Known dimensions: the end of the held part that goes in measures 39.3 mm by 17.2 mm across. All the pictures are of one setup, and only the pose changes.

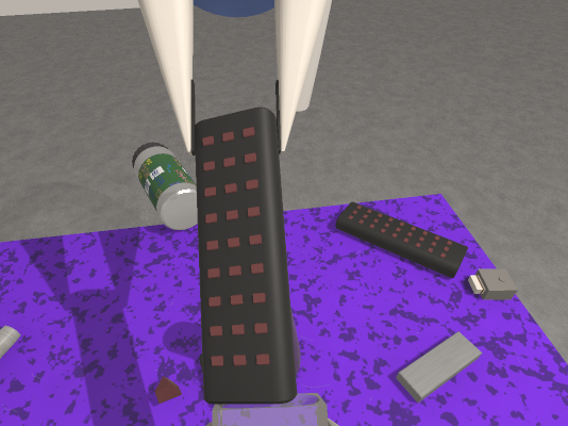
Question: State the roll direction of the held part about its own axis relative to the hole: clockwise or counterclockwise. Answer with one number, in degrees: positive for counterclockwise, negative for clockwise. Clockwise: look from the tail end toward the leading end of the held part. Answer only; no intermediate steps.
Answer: -20
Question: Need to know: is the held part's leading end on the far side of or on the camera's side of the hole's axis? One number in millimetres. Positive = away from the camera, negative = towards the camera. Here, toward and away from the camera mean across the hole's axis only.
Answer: -0.1
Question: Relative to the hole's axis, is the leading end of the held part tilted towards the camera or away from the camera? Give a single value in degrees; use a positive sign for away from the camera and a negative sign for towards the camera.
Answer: 0
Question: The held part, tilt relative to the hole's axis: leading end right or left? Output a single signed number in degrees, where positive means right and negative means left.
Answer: 2
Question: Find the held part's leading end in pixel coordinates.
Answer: [250, 399]
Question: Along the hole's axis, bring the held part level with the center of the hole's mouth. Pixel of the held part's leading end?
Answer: [250, 401]

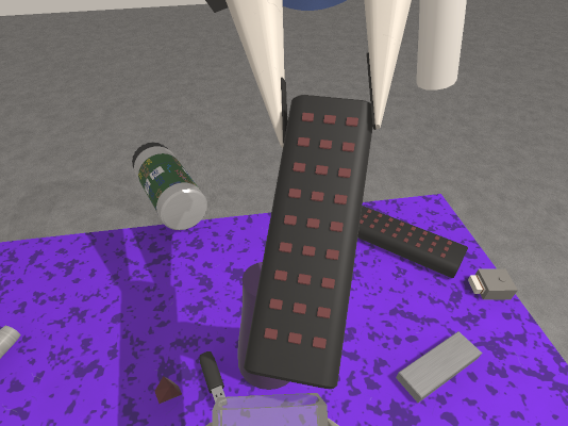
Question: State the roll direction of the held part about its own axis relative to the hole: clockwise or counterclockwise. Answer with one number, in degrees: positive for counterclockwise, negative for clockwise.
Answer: -9
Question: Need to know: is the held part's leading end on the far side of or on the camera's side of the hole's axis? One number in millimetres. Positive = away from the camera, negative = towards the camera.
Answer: -1.1
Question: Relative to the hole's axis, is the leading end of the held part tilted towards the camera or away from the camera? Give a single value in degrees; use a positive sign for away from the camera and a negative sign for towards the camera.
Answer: 0
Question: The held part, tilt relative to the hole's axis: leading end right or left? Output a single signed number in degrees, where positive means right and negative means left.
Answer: -12
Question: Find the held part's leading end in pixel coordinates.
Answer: [289, 378]
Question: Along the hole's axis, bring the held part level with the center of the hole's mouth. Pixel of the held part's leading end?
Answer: [290, 400]

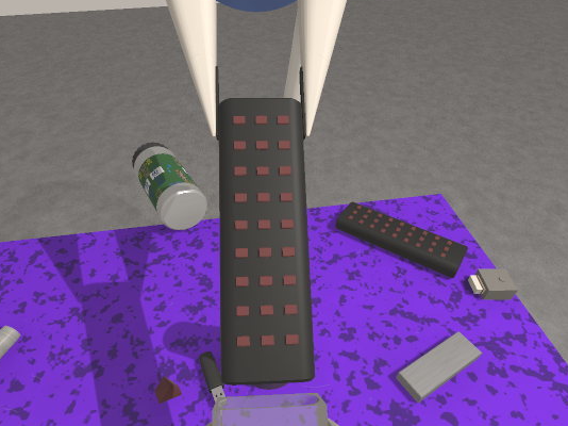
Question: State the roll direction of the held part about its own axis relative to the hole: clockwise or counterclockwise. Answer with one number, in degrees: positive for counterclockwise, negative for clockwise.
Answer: 0
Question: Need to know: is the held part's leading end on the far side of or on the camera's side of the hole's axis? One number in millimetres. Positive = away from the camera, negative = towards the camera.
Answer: 0.0
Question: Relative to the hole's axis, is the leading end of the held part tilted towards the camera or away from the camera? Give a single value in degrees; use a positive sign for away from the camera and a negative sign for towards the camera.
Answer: 0
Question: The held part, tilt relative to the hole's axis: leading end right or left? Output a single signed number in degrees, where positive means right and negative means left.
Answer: 0
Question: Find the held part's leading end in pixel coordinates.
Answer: [268, 380]
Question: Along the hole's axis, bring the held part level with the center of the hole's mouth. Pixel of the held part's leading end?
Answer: [268, 400]

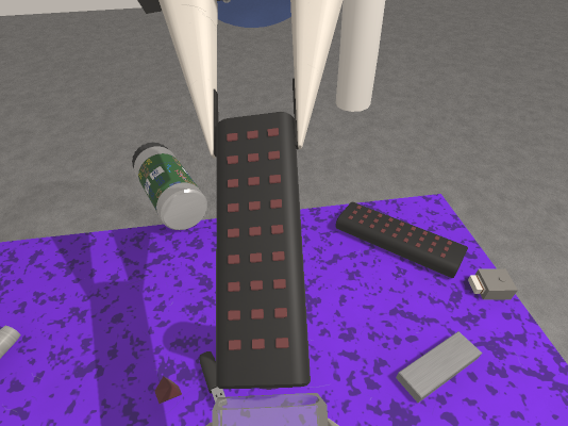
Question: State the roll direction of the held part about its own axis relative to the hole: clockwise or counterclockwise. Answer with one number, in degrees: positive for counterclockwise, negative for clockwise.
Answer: -11
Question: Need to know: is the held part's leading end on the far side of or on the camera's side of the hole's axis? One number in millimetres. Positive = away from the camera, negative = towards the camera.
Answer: -0.7
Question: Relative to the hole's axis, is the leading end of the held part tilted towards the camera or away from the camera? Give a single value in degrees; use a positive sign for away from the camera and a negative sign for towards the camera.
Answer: -5
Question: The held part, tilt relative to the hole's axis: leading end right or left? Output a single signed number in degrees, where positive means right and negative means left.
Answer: 0
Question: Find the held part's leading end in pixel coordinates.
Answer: [263, 386]
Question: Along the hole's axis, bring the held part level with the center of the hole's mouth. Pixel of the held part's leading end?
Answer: [263, 401]

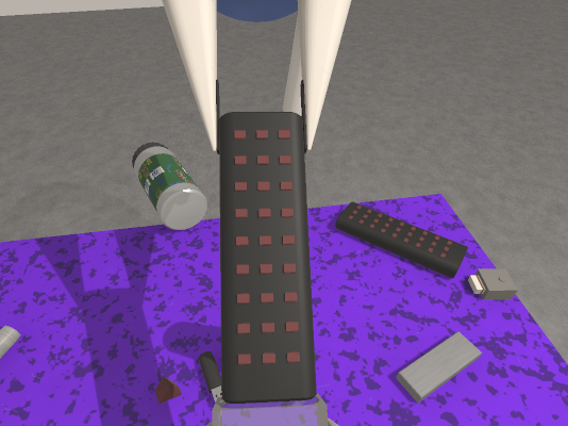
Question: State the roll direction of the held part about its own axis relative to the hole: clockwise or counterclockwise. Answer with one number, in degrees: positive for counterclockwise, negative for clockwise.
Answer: 0
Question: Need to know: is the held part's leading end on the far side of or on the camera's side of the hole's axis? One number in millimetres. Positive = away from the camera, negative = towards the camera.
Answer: 0.0
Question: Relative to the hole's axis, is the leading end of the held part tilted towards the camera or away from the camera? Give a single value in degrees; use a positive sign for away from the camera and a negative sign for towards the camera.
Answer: 0
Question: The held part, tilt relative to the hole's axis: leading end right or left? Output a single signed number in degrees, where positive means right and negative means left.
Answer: 0
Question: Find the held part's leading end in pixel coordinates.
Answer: [269, 398]
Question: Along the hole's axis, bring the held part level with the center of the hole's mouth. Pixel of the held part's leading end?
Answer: [269, 400]

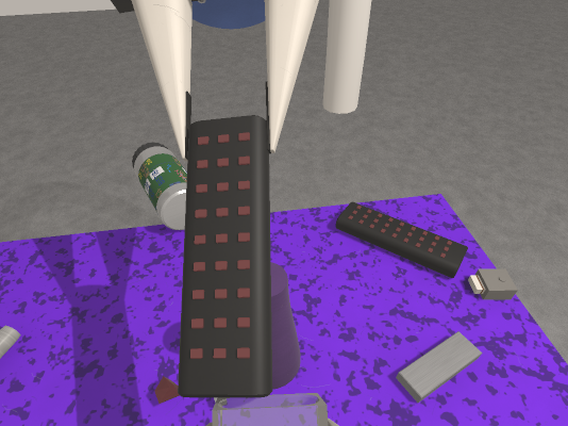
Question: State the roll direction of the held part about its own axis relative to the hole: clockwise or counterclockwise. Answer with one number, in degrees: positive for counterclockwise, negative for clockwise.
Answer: -12
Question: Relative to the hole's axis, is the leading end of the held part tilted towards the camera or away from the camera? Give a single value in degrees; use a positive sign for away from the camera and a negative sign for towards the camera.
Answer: -4
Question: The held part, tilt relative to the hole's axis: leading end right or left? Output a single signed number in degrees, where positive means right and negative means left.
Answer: -1
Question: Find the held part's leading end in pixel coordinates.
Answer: [225, 394]
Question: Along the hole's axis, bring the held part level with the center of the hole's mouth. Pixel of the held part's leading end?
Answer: [225, 402]
